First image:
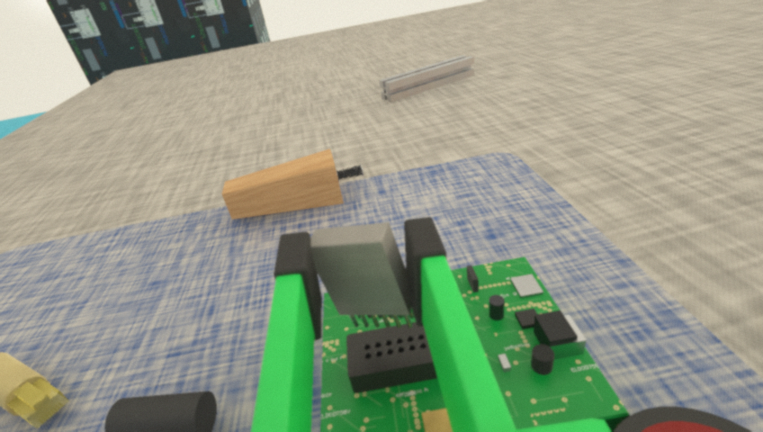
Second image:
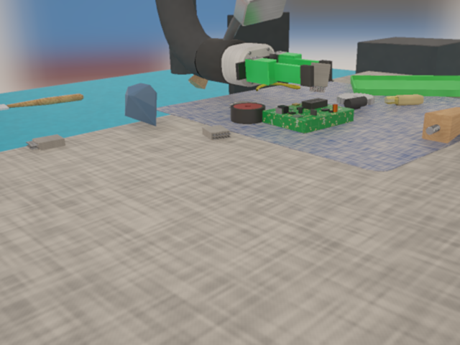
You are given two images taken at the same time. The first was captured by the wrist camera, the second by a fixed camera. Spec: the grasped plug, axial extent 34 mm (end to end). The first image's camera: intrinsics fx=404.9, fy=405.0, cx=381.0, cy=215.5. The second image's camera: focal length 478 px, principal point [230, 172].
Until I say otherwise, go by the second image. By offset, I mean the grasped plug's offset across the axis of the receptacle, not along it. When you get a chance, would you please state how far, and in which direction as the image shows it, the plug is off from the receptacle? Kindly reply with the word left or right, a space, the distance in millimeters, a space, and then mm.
right 2.2 mm
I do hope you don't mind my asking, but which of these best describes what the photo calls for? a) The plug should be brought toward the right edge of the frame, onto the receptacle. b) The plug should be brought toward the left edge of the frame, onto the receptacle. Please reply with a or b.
b
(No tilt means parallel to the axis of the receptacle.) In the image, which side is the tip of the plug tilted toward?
Left
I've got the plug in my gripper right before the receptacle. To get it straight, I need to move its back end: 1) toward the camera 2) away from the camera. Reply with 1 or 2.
1
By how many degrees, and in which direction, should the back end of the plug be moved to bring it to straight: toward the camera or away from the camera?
7°, toward the camera
